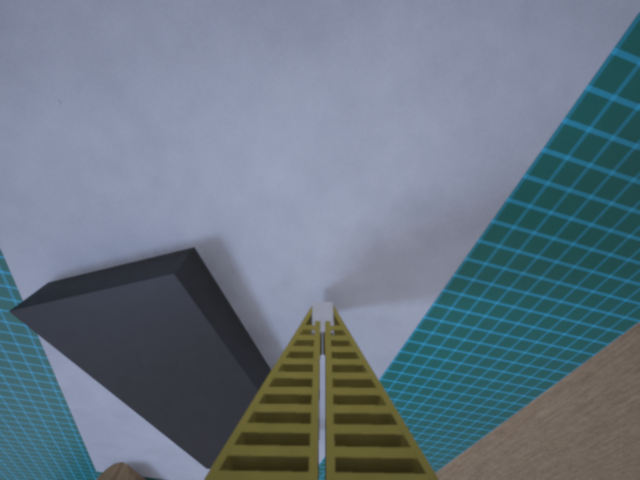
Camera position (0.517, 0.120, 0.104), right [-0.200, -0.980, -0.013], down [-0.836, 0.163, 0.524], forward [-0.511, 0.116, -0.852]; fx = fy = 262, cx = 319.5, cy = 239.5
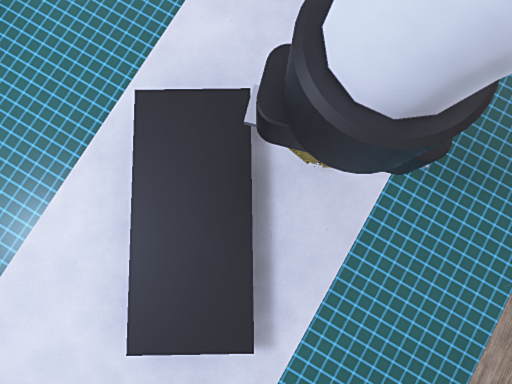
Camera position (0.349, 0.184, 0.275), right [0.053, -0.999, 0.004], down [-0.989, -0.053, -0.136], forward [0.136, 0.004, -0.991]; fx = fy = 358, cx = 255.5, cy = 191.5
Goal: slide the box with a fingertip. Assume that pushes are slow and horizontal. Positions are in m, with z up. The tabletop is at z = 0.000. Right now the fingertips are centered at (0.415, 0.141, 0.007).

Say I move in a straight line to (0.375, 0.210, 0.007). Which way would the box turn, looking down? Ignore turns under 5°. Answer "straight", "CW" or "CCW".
straight

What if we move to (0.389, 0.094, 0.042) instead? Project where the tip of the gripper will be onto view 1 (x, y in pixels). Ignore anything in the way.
(438, 400)

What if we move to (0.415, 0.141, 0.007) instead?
(322, 313)

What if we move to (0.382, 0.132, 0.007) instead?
(348, 350)

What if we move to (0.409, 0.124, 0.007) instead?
(357, 316)

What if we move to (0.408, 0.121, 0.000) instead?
(360, 307)
